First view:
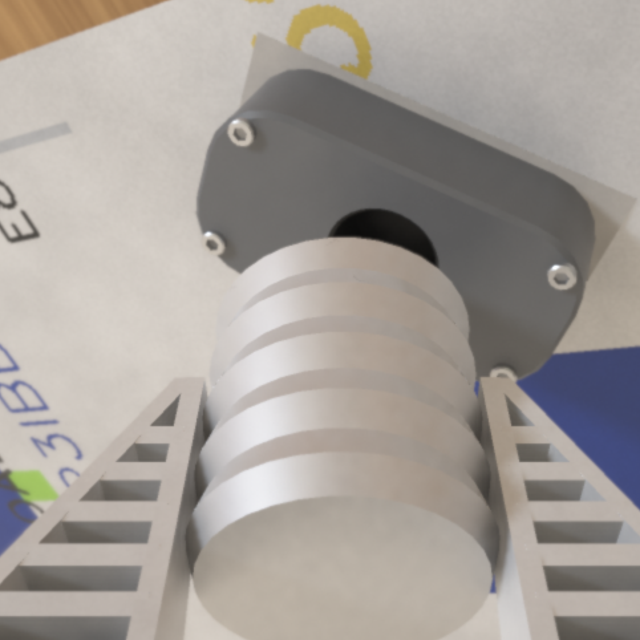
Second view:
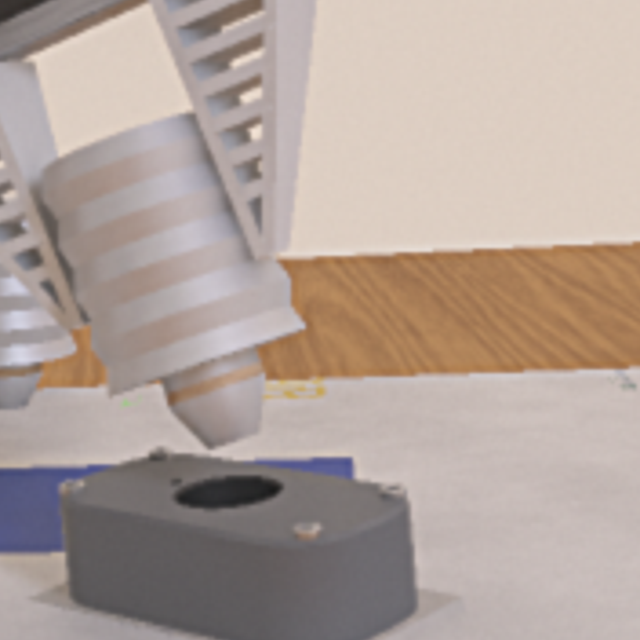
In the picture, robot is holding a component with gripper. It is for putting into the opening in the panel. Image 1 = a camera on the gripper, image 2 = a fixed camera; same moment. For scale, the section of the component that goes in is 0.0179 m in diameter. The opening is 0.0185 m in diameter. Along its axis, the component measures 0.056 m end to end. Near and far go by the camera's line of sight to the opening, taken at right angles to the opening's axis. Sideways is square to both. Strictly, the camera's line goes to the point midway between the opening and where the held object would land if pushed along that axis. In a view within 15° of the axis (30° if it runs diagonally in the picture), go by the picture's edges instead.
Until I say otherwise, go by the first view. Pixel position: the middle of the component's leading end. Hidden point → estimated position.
[342, 274]
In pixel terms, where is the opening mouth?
[381, 260]
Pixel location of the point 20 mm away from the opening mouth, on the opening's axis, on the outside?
[344, 328]
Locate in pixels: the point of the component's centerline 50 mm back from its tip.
[342, 542]
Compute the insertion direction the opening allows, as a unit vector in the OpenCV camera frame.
[0.31, -0.57, 0.76]
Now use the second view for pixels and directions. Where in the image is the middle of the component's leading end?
[234, 441]
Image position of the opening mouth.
[227, 491]
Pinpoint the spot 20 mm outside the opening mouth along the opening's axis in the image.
[217, 381]
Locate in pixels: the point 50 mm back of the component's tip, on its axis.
[143, 172]
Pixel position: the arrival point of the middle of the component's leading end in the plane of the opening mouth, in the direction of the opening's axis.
[239, 497]
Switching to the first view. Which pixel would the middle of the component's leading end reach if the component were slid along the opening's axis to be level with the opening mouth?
[361, 242]
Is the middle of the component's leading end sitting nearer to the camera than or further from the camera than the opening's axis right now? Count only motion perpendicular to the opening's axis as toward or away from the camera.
Nearer
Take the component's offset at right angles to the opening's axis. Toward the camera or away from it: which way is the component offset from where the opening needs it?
Toward
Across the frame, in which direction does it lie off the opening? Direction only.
left
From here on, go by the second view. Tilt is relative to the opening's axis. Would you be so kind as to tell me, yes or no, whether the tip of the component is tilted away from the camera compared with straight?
No
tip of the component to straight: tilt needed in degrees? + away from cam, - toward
+14°
